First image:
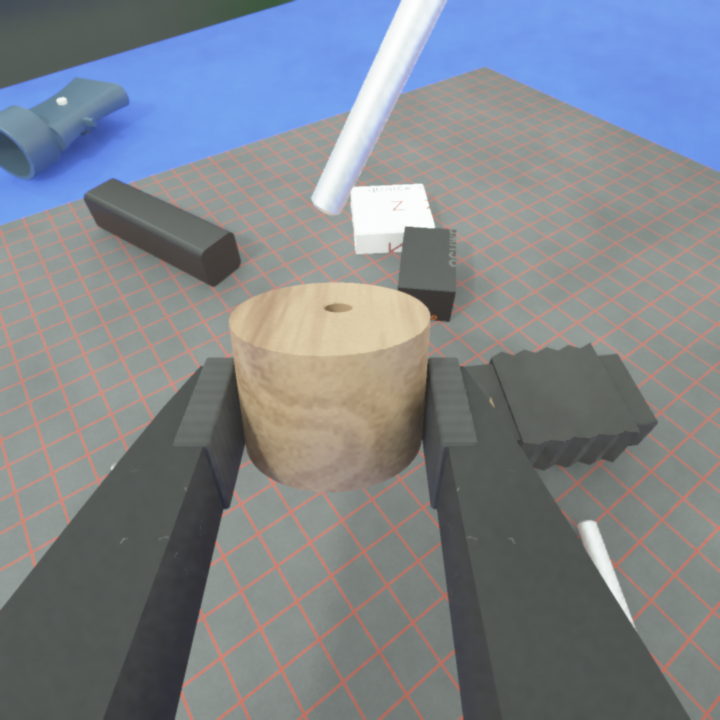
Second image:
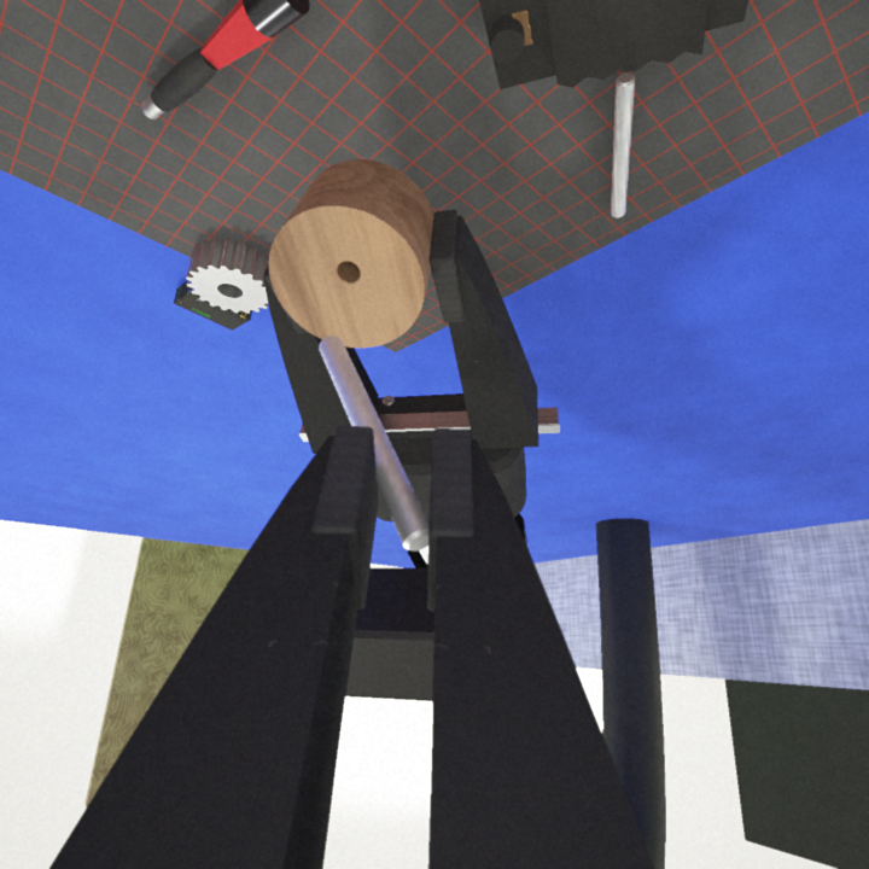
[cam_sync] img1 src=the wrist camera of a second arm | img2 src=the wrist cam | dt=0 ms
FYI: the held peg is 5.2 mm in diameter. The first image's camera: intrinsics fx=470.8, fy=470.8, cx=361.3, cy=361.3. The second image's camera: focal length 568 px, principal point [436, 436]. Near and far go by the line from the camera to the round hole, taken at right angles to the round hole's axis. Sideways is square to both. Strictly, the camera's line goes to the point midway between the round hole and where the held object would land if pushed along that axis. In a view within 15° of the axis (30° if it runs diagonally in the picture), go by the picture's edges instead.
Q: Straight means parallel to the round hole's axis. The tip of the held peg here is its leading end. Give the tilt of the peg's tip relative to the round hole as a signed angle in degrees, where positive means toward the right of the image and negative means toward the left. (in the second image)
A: -26°
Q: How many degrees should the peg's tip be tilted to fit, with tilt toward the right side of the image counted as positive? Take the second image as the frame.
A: 26°
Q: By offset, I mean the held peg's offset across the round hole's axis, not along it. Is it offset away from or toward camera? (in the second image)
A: Away
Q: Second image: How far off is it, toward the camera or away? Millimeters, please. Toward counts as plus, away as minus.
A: -6.0 mm
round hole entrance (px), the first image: [338, 306]
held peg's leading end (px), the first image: [324, 208]
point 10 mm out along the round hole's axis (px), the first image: [337, 255]
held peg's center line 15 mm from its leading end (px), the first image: [368, 117]
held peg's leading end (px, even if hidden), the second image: [330, 344]
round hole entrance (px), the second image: [348, 272]
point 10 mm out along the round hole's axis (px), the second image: [338, 295]
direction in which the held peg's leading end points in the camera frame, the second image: [-0.38, -0.68, 0.63]
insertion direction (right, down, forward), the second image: [0.11, -0.71, 0.70]
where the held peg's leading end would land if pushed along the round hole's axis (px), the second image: [349, 297]
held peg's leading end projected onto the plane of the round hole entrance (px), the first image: [328, 319]
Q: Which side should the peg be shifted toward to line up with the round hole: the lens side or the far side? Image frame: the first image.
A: the far side
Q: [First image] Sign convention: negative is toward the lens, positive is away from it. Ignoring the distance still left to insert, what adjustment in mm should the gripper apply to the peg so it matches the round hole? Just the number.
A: 6.2
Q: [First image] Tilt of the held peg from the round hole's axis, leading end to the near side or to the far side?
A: far side
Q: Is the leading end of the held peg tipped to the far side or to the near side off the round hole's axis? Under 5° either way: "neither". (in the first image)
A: far side
